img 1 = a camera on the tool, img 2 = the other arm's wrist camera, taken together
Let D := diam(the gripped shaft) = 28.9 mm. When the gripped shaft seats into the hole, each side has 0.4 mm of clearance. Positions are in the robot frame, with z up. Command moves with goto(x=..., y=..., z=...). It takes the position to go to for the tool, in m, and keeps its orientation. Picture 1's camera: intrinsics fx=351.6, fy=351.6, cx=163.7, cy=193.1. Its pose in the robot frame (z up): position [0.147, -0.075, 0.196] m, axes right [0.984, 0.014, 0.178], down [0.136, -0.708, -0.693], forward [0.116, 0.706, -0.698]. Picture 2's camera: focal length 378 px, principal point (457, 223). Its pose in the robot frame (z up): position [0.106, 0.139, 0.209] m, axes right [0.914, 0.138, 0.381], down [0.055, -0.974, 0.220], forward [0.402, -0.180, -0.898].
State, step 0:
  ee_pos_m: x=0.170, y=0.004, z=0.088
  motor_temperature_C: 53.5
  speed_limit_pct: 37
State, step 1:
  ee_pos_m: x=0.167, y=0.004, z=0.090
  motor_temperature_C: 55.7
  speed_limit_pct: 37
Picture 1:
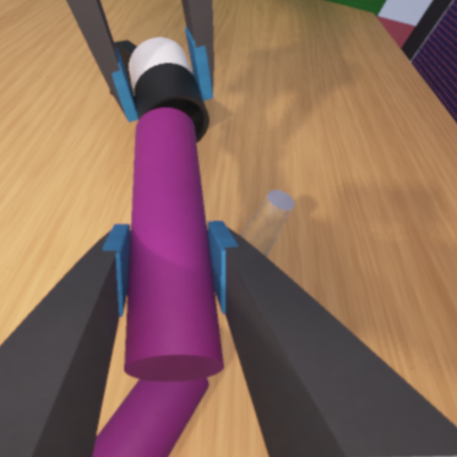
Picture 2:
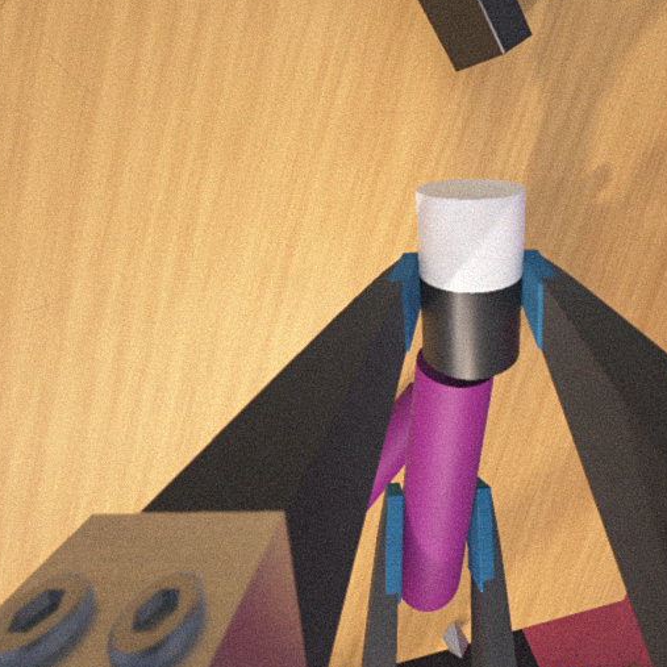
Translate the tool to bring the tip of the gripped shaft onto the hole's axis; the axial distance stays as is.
goto(x=0.173, y=0.005, z=0.091)

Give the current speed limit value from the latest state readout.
37%

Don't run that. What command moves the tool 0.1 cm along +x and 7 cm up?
goto(x=0.168, y=0.004, z=0.160)

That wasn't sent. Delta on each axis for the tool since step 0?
x=-0.003, y=0.000, z=0.002
